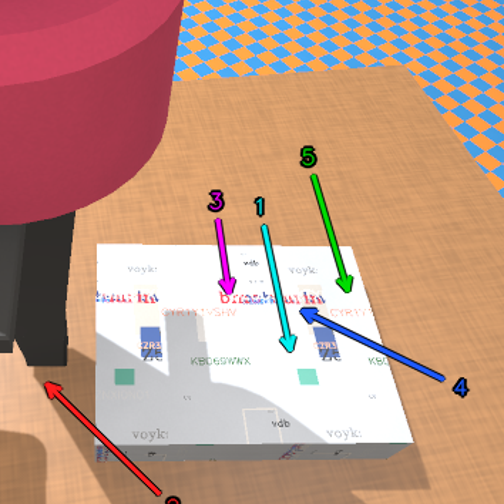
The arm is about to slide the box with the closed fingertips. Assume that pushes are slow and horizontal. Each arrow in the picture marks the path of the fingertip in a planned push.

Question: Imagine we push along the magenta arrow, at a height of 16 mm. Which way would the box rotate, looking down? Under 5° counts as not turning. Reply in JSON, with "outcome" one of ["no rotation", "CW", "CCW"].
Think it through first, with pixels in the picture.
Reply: The push goes from (218, 220) to (228, 291).
In the picture, it goes mostly down.
The center of mass is at (233, 345). Projected to the push's height, it's at (236, 339).
The push's line passes through the center of mass.
Pushing down, through the center of mass, slides it with almost no turn.
Answer: {"outcome": "no rotation"}
